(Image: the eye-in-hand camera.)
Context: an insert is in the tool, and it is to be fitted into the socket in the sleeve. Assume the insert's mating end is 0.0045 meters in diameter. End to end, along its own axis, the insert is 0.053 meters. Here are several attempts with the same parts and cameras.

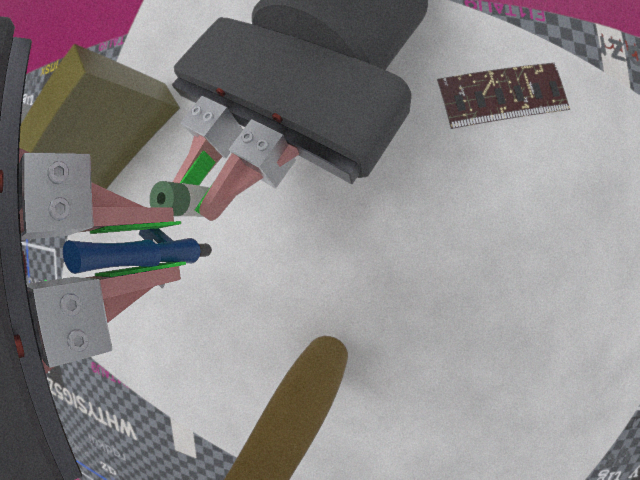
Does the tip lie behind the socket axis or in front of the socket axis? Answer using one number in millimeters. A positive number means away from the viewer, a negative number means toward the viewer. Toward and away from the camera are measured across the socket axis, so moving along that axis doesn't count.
-29.5
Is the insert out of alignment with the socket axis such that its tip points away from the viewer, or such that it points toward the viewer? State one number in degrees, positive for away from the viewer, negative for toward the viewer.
+1
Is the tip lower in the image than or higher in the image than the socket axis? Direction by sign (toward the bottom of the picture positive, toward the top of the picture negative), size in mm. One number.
+18.7
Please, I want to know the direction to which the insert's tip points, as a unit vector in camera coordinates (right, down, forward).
[0.33, 0.01, 0.94]

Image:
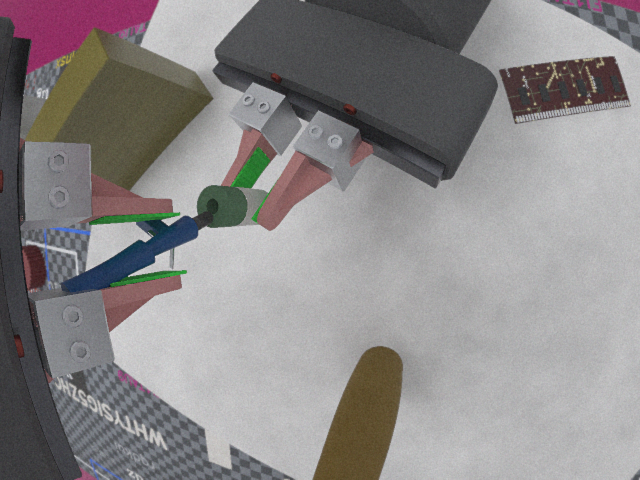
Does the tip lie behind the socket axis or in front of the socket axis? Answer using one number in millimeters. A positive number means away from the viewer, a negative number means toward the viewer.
+0.6
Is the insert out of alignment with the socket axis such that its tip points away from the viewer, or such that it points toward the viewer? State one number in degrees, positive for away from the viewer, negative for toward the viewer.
-7
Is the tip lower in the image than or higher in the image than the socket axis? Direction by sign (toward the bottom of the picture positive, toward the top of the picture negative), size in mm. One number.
+3.3
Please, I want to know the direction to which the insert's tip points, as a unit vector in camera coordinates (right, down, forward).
[0.47, -0.39, 0.79]

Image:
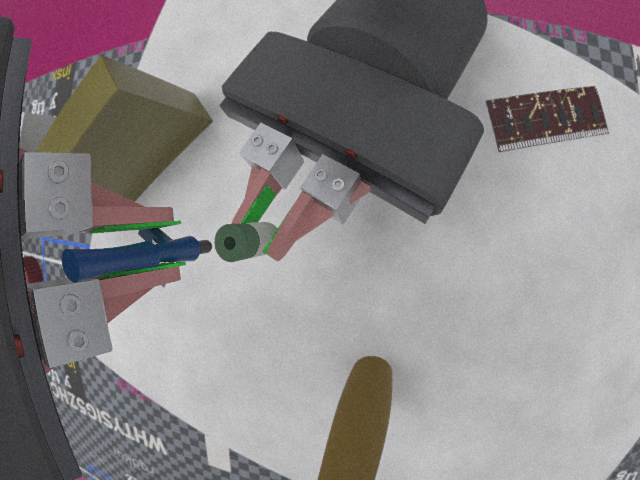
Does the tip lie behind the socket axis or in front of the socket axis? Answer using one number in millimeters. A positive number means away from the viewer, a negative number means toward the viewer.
0.0
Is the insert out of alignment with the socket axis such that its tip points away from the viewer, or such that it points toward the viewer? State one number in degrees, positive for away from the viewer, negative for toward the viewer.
0
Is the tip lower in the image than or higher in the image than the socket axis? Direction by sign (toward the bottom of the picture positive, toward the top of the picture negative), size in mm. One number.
0.0
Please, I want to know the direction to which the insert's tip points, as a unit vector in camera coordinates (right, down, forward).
[0.35, -0.06, 0.94]

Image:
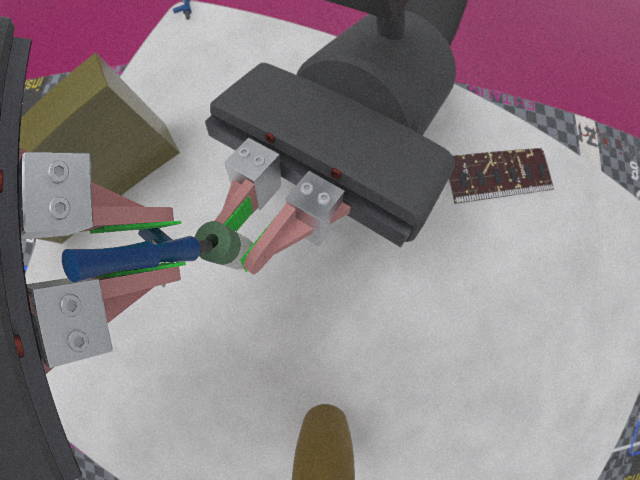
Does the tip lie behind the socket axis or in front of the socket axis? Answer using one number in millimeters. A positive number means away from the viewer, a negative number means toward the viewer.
-0.9
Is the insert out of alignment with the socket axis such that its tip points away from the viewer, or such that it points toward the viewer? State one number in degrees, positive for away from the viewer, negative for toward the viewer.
-7
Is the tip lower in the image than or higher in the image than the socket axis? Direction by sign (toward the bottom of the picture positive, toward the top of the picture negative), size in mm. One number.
+2.1
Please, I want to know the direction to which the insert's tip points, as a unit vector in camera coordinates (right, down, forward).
[0.35, -0.06, 0.94]

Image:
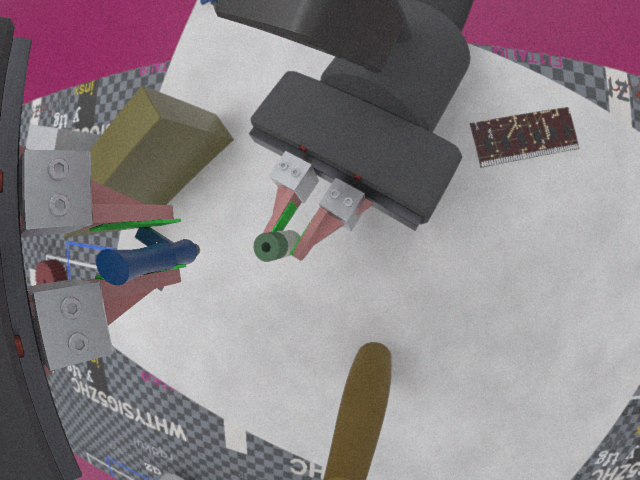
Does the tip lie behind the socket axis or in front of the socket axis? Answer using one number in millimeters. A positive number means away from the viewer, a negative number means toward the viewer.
-1.5
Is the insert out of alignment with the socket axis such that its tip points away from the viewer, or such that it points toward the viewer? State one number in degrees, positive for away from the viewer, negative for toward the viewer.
+20
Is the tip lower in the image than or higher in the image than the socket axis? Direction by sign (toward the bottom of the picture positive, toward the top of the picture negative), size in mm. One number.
-3.7
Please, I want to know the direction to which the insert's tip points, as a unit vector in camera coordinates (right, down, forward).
[0.00, -0.02, 1.00]

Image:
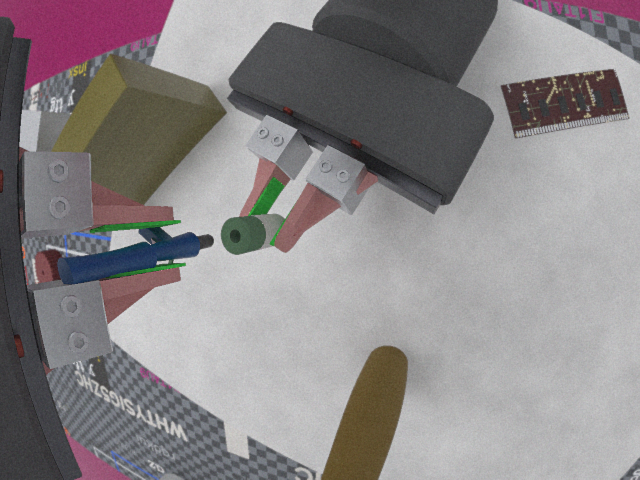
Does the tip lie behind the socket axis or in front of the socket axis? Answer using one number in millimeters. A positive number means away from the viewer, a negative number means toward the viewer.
-1.6
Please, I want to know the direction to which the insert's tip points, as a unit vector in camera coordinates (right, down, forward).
[0.42, -0.13, 0.90]
